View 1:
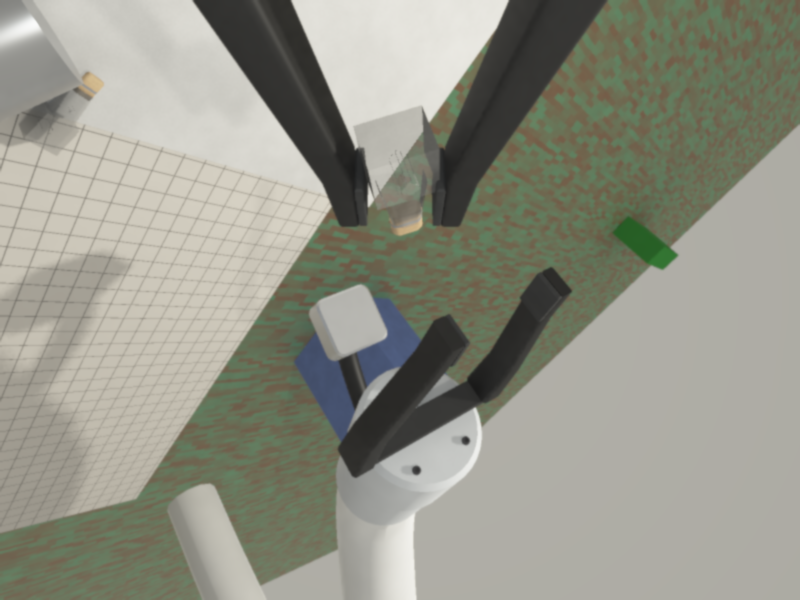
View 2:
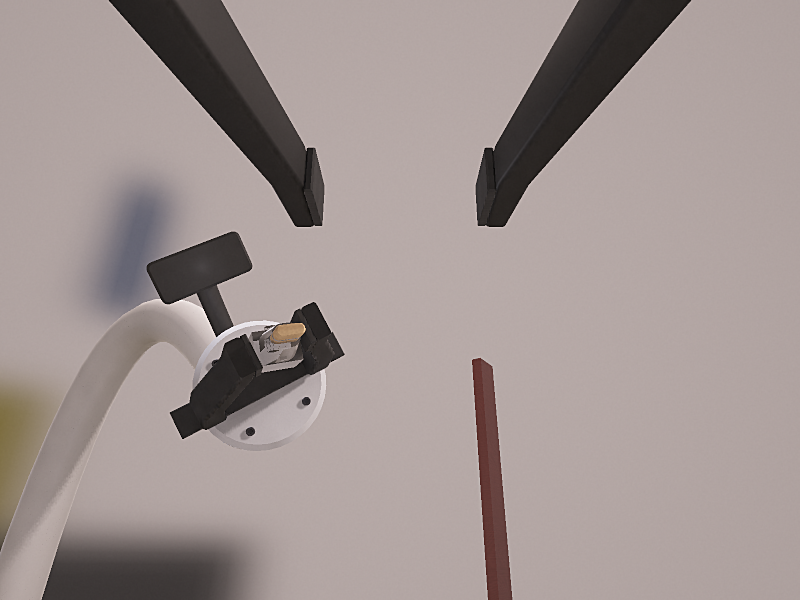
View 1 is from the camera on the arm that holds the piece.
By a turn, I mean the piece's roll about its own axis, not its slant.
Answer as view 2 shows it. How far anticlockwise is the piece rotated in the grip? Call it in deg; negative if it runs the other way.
-17
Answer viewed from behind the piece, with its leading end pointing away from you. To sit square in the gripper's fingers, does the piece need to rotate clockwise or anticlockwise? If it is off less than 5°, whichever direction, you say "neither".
Clockwise
